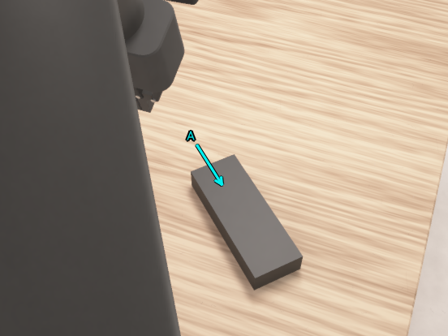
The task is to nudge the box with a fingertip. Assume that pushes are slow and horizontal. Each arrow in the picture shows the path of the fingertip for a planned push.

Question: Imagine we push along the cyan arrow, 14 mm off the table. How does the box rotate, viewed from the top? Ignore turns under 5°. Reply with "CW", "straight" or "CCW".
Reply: straight
